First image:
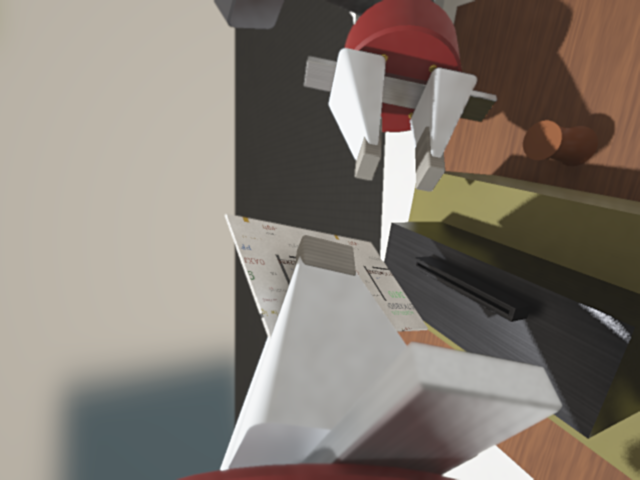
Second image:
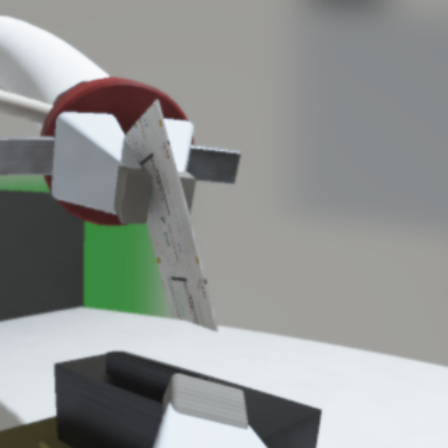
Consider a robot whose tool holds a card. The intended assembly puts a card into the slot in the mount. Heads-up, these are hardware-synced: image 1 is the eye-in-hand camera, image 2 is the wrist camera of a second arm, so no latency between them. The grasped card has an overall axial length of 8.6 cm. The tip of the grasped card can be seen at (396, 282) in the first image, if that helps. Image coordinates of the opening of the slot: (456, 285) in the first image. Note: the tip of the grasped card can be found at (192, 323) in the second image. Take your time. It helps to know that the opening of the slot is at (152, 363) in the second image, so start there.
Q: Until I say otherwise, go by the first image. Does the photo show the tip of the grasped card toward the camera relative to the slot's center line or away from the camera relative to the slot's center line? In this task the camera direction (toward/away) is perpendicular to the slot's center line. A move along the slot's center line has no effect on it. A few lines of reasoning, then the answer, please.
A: The first image: tip at (396, 282), slot at (456, 285)
The second image: tip at (192, 323), slot at (152, 363)
Let g be the gap along the axis, d the offset away from the first image's camera, and s the offset downward in the first image
s ≈ -4.6 mm
In the first image it looks 27.1 mm out along the axis: 0.67 g + 0.74 d + 0.01 s = 27.1
In the second image it looks 17.0 mm out along the axis: 0.97 g - 0.08 d + 0.24 s = 17.0
Solving: g = 20.2 mm, d = 18.4 mm
So: away

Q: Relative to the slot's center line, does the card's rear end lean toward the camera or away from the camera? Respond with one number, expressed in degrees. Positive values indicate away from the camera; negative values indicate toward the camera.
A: -16

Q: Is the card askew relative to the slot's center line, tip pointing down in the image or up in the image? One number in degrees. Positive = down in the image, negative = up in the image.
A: 6

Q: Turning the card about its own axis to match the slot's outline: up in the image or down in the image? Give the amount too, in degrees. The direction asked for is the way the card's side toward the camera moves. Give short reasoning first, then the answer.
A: Across its tip, its midline runs from (371, 245) to (425, 326)
Matched to the slot, that would run from (360, 263) to (440, 305)
So it's rolled about 27° down in the image
So: up, 27°

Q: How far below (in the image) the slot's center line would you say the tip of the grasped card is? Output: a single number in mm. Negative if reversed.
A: -4.6

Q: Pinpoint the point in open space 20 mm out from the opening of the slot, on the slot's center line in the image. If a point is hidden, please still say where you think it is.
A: (424, 289)

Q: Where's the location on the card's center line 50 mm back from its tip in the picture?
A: (322, 275)

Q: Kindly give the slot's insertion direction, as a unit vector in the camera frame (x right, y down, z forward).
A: [0.88, -0.03, 0.47]

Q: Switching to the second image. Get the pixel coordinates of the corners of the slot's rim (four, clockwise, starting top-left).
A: (113, 352), (115, 351), (198, 376), (195, 376)

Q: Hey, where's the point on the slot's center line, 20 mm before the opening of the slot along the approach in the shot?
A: (153, 318)

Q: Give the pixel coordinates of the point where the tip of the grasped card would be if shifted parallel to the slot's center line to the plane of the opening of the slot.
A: (190, 370)

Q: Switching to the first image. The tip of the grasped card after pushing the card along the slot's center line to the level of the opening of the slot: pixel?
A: (426, 279)

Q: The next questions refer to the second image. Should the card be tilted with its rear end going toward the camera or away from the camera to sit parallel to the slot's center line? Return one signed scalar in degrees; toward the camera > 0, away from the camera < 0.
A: -2
